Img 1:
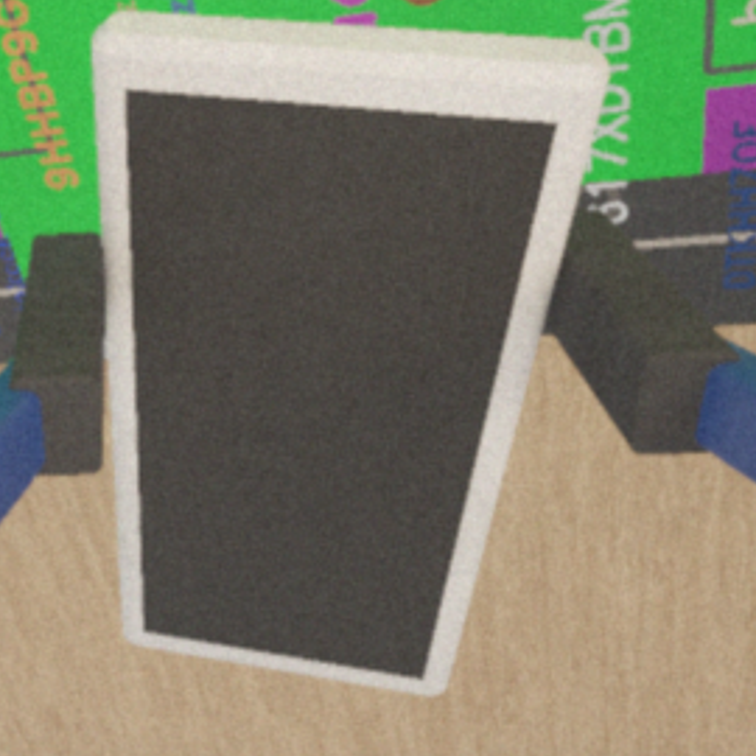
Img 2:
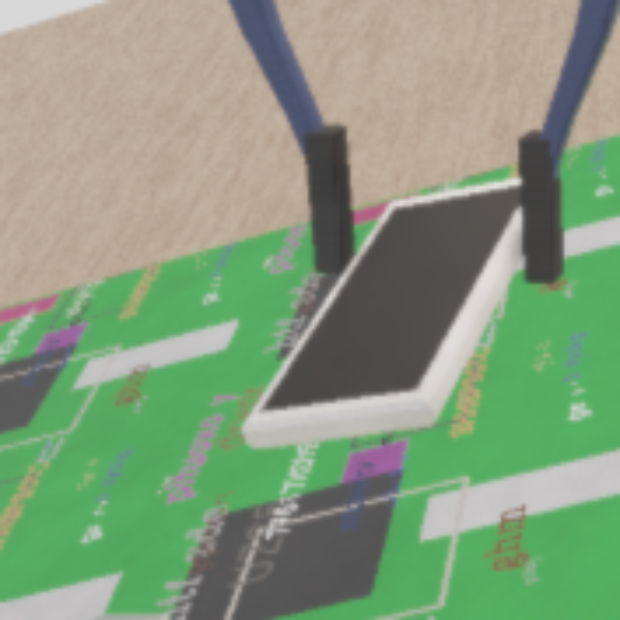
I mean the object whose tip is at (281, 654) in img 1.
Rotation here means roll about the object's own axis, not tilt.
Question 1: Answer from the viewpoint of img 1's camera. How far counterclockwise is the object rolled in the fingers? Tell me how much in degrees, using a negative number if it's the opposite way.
-13.3

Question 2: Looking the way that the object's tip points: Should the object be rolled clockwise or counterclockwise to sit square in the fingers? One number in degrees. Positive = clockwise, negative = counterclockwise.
-13.3

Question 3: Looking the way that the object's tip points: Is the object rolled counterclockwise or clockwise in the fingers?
Clockwise
